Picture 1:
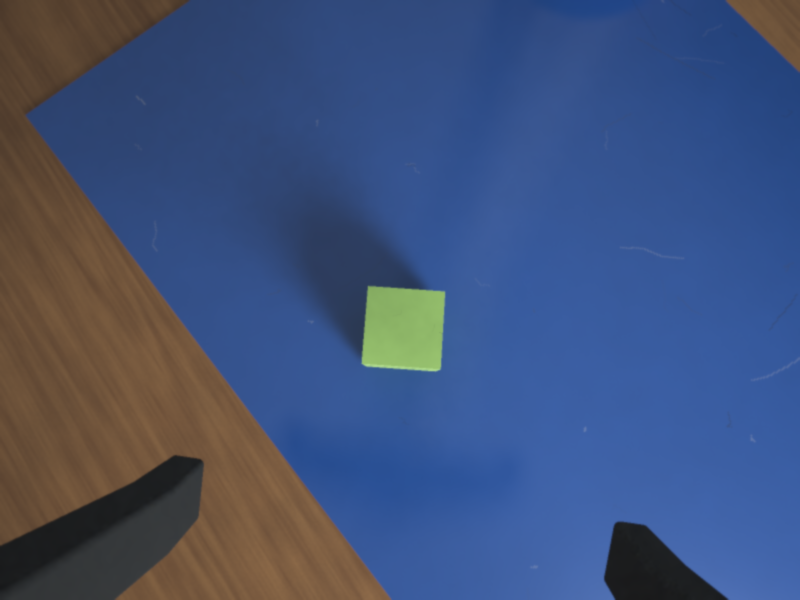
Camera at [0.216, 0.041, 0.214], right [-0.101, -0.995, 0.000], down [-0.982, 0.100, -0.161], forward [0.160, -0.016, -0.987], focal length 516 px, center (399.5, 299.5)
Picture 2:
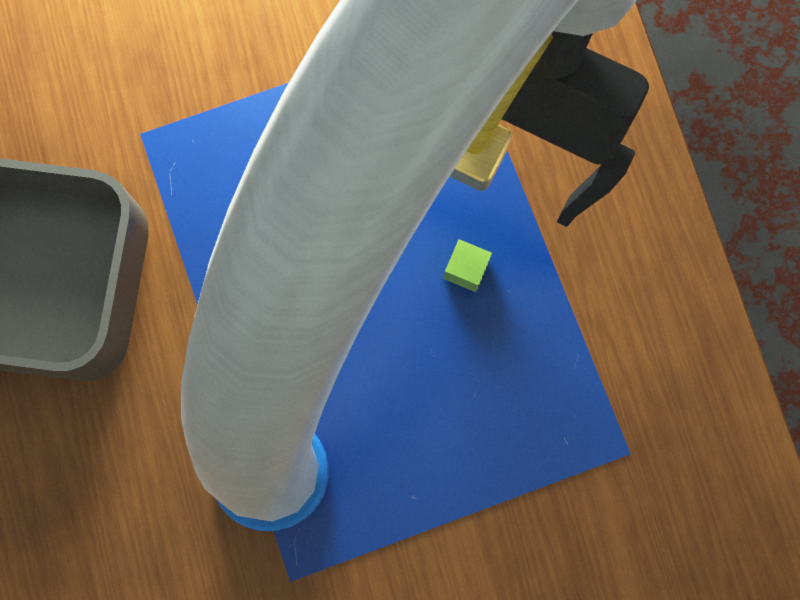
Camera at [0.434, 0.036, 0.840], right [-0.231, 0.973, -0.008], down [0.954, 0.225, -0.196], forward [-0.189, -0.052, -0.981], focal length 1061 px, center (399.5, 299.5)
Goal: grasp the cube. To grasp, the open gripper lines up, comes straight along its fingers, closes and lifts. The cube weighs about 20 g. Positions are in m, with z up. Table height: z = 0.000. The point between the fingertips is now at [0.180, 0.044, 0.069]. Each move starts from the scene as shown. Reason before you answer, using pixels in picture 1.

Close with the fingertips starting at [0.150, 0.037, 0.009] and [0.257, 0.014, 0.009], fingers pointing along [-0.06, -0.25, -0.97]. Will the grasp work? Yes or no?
Open fingertips: [427, 560] and [456, 275]
Their height above the table: 0.009 m
Way in: clear.
The fingers overlap it by 0.022 m from their tips.
They meet a corner or a slope.
That's too steep for friction to hold.
Answer: No

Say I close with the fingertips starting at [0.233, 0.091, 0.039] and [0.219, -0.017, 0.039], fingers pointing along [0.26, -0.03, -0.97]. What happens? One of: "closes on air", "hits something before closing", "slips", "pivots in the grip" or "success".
Open fingertips: [248, 348] and [571, 356]
Their height above the table: 0.039 m
Way in: clear.
Between the pads: nothing. They close 0.009 m short of it.
Answer: closes on air

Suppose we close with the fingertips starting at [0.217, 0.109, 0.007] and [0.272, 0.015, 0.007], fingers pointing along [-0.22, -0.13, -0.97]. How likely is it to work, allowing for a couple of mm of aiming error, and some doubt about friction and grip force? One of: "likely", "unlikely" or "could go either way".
Open fingertips: [228, 399] and [448, 240]
Their height above the table: 0.007 m
Way in: clear.
The fingers overlap it by 0.021 m from their tips.
They meet a corner or a slope.
That's too steep for friction to hold.
Answer: unlikely

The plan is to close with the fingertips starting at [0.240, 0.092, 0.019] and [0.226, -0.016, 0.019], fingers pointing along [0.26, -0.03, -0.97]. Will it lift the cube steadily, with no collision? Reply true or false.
Open fingertips: [260, 333] and [548, 340]
Their height above the table: 0.019 m
Way in: clear.
The fingers overlap it by 0.012 m from their tips.
Width at the pads: 0.028 m
Once gripped, the pads press on it head-on.
Weight: about 20 g
Center of mass: [403, 331]
The pads can hold that.
Answer: true

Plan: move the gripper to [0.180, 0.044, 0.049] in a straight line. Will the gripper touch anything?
Path of the gripper's tip: [403, 521] to [402, 503]
Height above the table: 0.069 m to 0.049 m
Nothing is in the way.
Answer: No.
